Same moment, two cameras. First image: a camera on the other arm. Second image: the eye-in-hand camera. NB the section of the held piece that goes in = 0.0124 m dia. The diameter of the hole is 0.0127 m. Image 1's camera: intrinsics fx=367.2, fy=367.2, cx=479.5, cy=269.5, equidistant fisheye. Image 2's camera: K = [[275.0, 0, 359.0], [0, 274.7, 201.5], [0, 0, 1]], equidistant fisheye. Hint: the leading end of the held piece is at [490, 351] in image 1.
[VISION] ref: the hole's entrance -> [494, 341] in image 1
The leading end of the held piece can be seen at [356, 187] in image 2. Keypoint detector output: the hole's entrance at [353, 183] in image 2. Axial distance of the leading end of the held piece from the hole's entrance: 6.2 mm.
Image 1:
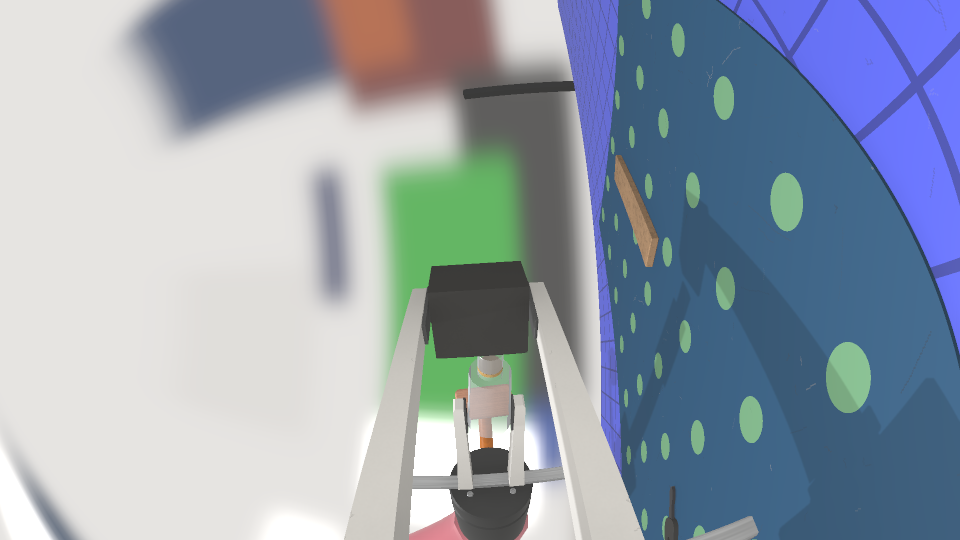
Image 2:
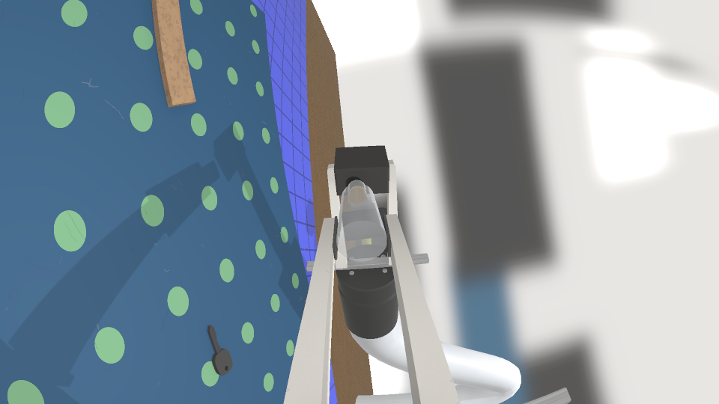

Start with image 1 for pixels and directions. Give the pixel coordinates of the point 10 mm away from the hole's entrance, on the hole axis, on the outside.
[495, 358]
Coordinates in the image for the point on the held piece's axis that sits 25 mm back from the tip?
[489, 382]
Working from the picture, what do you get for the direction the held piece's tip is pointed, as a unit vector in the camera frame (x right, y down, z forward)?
[-0.01, -0.80, -0.60]
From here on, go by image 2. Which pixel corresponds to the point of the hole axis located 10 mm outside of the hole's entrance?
[353, 191]
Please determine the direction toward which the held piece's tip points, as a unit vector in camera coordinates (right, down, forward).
[-0.05, -0.48, 0.88]
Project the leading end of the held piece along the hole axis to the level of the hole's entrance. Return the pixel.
[356, 182]
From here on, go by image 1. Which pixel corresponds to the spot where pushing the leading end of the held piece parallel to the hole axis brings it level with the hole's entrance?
[490, 340]
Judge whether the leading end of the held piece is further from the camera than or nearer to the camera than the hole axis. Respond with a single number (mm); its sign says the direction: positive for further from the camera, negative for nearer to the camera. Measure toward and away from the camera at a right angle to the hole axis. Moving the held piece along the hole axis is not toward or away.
1
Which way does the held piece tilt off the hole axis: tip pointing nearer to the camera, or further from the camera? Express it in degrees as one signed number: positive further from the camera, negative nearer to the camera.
-10.4
